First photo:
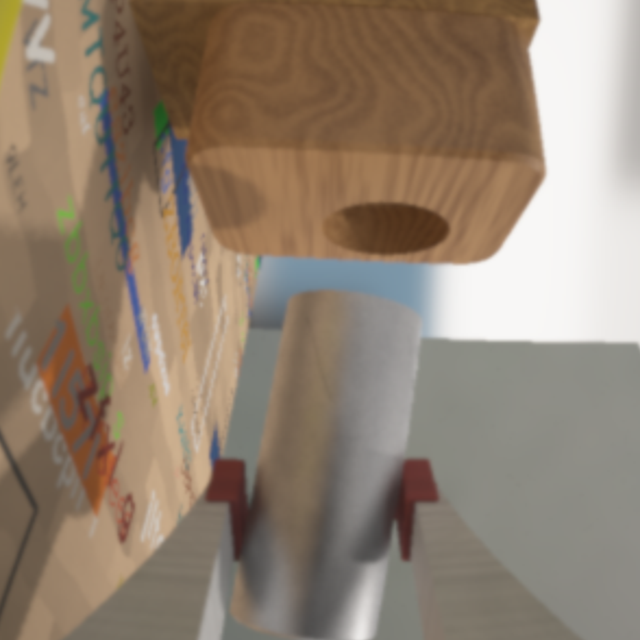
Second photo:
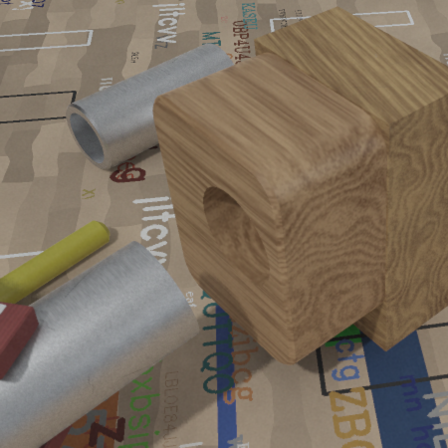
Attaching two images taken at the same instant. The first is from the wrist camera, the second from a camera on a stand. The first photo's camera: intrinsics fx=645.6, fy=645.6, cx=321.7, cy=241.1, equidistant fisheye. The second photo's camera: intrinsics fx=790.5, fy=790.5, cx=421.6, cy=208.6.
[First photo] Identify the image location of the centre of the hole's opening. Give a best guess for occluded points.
[385, 231]

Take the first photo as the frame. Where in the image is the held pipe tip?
[355, 313]

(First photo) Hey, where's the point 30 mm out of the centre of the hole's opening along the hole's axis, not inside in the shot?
[383, 347]

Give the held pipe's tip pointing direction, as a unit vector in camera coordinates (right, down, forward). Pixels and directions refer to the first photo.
[0.17, -0.91, 0.39]

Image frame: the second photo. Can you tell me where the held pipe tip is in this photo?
[164, 288]

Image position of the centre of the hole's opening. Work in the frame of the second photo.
[235, 237]

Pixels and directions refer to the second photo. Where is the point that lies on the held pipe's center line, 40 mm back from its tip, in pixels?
[31, 376]

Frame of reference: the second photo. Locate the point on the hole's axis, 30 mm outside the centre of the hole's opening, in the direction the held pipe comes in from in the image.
[142, 288]

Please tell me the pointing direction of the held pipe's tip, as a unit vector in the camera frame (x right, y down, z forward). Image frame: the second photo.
[0.71, -0.53, 0.48]

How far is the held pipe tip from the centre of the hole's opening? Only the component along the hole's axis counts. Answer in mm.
23 mm

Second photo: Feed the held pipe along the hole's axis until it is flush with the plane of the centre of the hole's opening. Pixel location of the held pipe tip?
[233, 250]

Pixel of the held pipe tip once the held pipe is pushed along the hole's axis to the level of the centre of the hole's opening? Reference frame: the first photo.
[358, 225]

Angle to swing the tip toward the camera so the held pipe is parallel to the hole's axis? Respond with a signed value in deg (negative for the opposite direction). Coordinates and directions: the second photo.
-5

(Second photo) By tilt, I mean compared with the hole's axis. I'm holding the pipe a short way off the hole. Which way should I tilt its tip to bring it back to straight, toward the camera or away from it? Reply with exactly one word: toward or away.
away

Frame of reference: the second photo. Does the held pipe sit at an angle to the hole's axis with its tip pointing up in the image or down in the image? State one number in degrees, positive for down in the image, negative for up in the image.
-5

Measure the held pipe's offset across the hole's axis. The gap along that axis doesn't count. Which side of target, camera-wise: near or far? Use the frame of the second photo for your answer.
Far.

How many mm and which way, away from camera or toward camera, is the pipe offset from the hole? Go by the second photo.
7 mm away from the camera.
